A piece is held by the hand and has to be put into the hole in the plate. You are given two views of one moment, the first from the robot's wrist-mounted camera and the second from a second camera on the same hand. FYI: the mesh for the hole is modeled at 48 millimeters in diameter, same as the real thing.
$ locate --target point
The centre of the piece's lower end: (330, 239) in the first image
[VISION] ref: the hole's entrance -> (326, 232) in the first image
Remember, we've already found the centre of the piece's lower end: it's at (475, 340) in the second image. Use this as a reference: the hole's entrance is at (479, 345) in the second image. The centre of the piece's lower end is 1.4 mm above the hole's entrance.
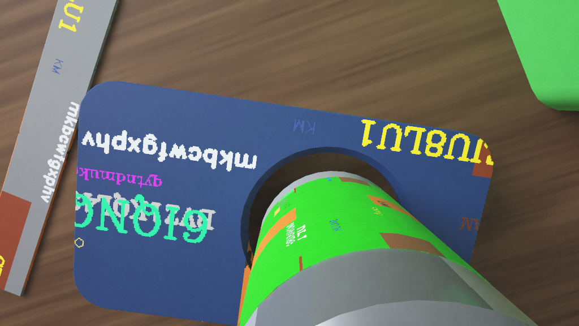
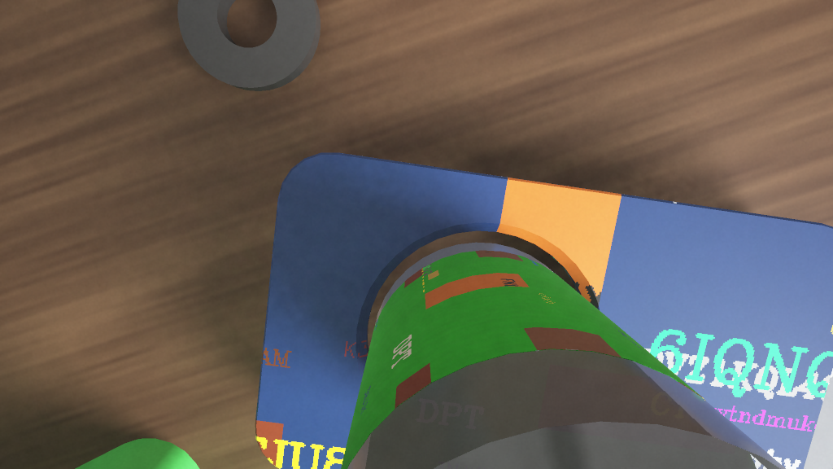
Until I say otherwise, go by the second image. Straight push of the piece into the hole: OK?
Yes. It's lined up and straight, so slide it straight in.
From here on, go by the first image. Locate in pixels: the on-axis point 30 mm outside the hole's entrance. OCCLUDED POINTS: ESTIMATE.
(342, 287)
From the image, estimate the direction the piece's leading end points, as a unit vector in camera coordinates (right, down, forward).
[0.00, -0.16, 0.99]
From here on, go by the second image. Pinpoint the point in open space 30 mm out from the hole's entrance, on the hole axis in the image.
(508, 424)
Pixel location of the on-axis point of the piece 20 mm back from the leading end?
(491, 388)
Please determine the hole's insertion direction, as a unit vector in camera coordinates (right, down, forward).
[-0.01, -0.15, 0.99]
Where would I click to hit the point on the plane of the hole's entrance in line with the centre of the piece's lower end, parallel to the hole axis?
(474, 338)
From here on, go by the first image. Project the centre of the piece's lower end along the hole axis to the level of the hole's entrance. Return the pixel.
(330, 237)
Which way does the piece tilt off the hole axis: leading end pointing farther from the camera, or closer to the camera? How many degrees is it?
1 degree farther
